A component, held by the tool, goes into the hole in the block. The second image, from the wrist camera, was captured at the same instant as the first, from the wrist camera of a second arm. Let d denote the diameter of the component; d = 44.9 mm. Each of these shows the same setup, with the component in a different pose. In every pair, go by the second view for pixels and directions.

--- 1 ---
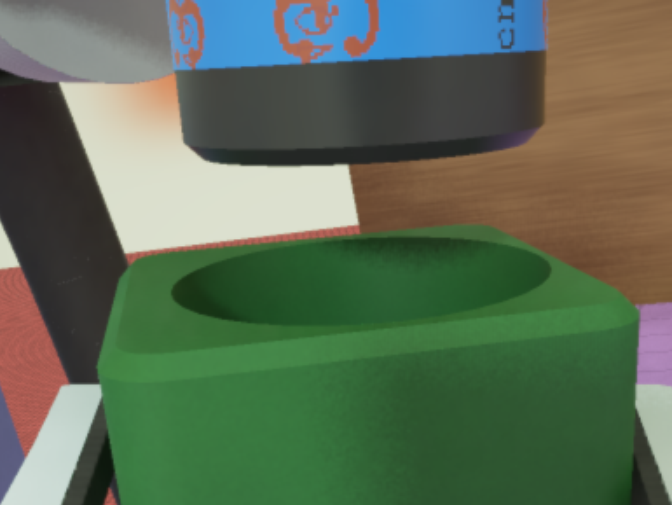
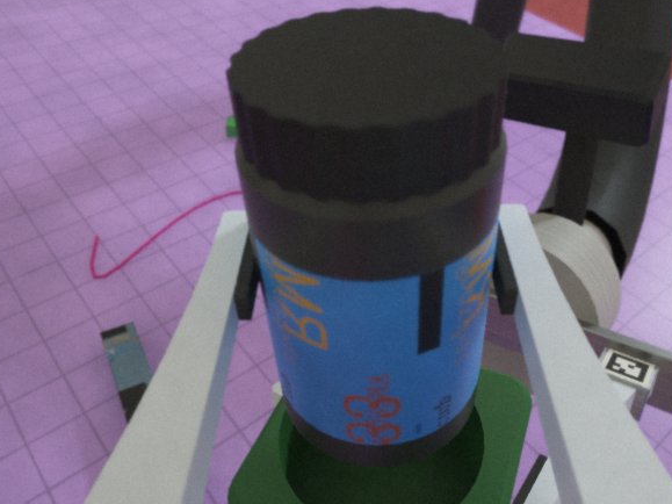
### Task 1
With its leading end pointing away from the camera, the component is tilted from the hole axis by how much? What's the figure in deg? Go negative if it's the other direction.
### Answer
0
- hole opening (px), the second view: [380, 431]
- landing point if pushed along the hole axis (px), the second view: [380, 422]
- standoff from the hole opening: 16.6 mm

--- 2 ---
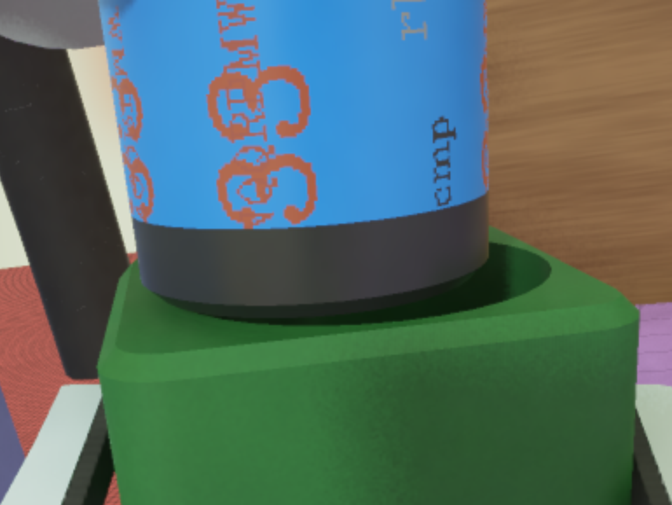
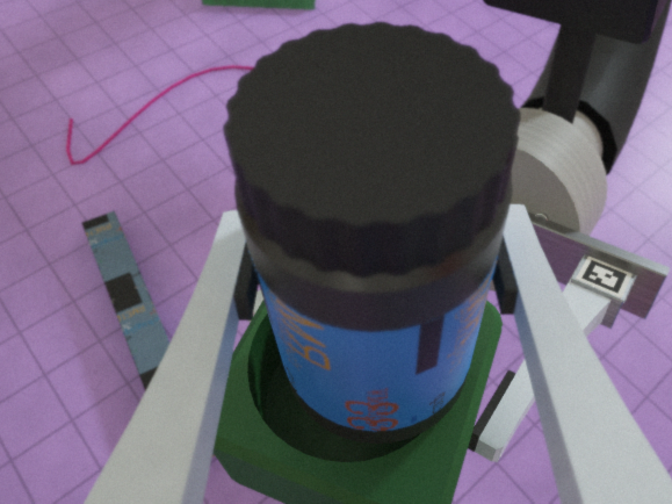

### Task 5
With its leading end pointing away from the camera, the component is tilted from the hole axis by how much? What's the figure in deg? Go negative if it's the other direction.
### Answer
0
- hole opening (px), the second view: [349, 357]
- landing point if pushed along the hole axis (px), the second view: [376, 356]
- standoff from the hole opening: 0.9 mm

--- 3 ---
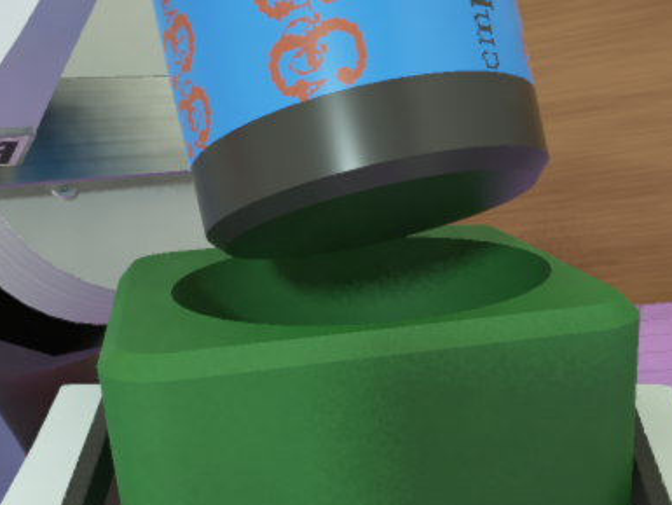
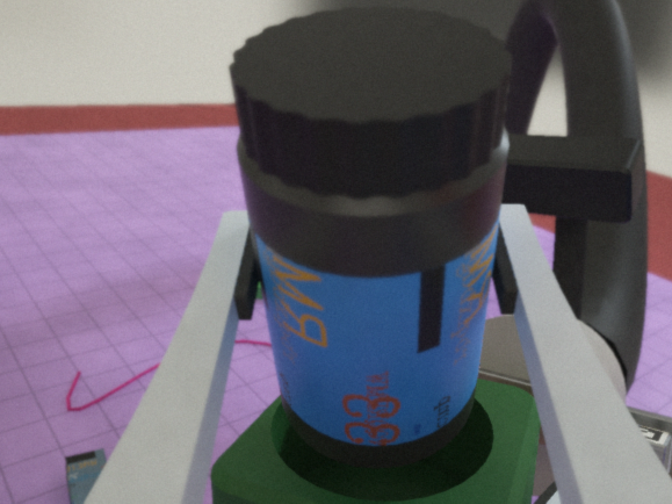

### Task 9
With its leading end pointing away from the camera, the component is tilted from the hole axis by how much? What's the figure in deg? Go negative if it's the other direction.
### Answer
21
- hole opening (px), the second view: [382, 421]
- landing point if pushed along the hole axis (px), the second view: [376, 411]
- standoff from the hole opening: 7.5 mm

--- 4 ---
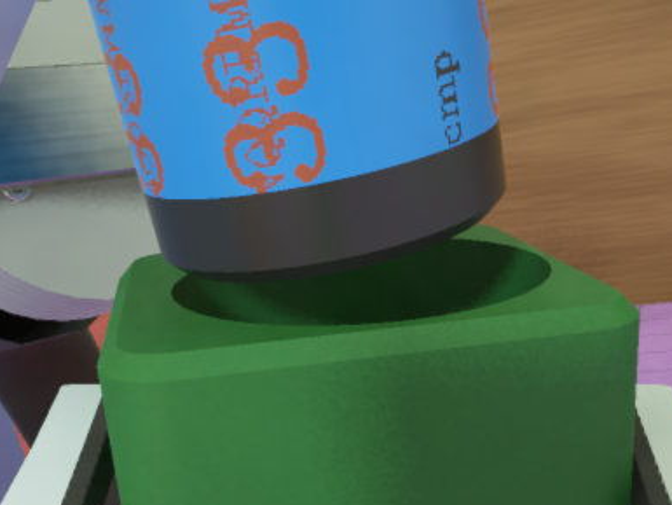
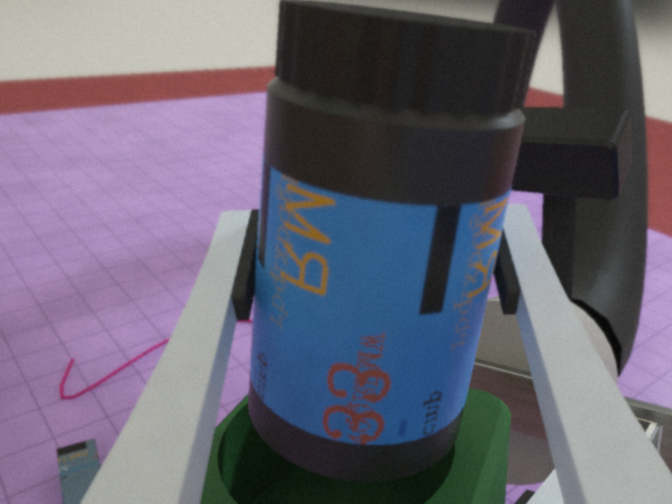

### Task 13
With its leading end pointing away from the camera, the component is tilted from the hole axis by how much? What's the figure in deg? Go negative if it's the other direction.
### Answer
1
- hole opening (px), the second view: [337, 438]
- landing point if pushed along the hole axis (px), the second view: [355, 435]
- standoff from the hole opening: 6.8 mm
